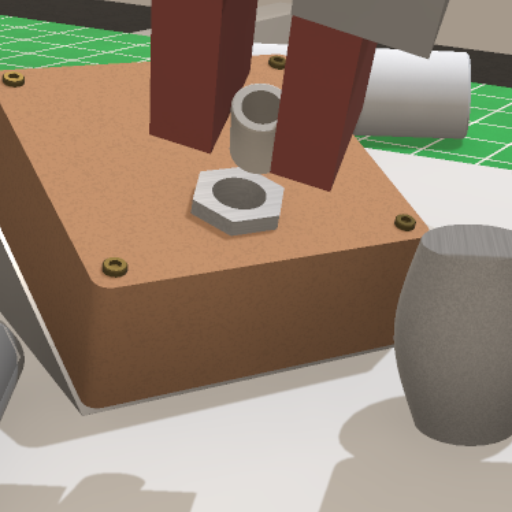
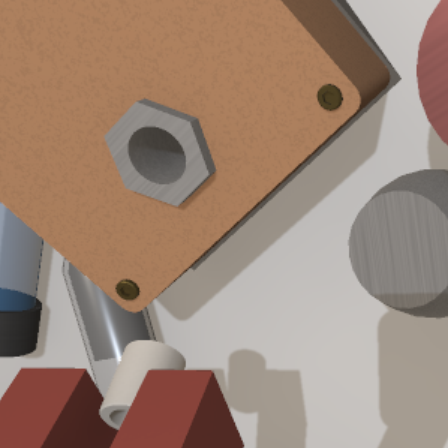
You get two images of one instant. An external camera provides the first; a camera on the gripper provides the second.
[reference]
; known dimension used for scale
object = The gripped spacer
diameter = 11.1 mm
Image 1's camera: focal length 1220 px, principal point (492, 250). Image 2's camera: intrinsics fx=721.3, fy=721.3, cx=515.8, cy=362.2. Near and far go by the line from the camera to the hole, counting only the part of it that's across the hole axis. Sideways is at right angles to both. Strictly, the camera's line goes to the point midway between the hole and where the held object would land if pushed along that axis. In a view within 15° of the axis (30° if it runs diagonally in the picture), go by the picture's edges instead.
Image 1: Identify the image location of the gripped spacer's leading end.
(258, 149)

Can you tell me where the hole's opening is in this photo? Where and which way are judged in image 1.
(239, 193)

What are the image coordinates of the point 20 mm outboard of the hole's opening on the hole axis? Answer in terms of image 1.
(252, 120)

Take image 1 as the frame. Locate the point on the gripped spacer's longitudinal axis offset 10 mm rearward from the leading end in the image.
(261, 120)

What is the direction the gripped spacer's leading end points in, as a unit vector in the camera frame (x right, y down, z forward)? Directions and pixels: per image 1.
[-0.20, 0.47, 0.86]

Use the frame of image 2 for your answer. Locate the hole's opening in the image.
(157, 155)

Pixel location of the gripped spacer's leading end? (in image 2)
(155, 357)

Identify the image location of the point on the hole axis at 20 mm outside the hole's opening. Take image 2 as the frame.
(108, 180)

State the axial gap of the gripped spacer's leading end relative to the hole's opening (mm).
33.6 mm

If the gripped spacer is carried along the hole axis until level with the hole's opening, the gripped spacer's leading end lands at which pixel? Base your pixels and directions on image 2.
(222, 289)

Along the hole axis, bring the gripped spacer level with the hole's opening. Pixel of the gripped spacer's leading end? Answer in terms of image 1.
(235, 282)

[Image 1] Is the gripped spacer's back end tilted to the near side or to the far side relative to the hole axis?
Near side

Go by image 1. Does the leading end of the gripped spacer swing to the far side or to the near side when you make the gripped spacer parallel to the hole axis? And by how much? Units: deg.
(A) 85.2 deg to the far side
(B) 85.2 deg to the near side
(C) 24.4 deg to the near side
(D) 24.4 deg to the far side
C

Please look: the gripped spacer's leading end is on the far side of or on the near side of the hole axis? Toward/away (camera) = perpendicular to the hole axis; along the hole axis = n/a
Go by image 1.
Near side

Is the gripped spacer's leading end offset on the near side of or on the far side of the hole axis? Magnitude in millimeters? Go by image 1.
Near side, 32.0 mm

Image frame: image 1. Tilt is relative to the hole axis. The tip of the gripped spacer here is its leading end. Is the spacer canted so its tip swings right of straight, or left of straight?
Right

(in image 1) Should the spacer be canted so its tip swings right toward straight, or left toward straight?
Left
